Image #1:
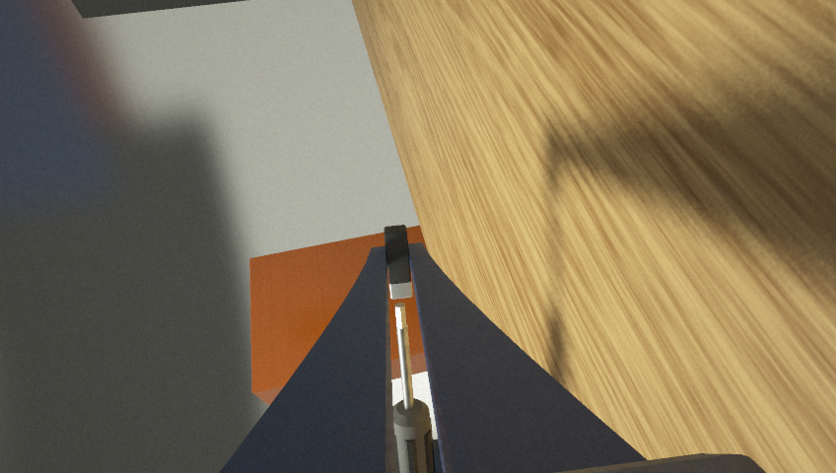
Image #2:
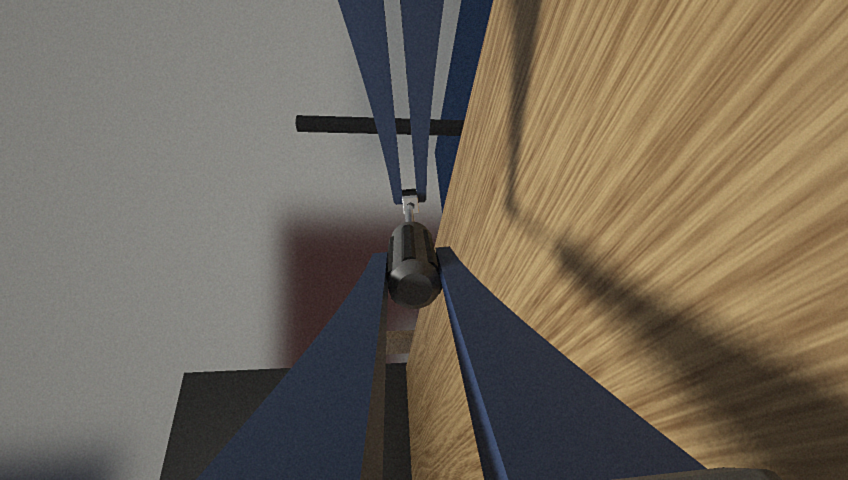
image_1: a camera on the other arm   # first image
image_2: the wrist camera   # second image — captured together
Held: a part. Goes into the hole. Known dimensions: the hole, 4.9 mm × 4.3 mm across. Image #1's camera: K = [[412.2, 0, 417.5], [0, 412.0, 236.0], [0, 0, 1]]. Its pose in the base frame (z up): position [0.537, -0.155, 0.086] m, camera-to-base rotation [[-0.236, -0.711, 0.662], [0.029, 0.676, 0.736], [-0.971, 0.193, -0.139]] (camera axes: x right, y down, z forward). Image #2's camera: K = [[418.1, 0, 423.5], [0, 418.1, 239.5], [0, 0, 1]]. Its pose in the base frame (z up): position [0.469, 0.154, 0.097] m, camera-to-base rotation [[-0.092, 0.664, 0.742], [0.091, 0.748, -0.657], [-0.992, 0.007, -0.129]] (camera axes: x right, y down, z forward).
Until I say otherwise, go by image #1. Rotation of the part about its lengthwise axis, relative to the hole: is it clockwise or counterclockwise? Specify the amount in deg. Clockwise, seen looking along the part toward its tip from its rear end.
Unclear from this view: somewhere between 13° clockwise and 17° counterclockwise. I'd look again from closer, or from another side.
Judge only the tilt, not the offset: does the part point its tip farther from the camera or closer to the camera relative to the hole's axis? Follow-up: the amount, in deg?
closer, 2°
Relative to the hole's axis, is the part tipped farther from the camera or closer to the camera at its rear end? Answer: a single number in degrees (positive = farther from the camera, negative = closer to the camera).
2
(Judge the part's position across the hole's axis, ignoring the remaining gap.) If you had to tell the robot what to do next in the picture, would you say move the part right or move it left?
I'd say move it right.
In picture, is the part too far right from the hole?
No
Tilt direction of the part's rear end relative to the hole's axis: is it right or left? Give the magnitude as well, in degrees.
left, 1°
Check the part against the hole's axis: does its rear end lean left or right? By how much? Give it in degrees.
left, 1°
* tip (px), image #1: [399, 304]
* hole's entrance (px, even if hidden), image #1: [401, 293]
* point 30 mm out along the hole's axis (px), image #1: [408, 358]
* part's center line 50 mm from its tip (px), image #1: [409, 405]
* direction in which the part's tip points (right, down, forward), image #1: [-0.07, -0.95, -0.31]
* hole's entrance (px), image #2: [410, 206]
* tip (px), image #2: [409, 208]
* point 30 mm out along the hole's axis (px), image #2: [412, 220]
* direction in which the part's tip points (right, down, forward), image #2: [-0.05, -0.33, 0.94]
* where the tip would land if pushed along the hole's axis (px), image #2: [408, 206]
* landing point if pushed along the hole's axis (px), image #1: [398, 294]
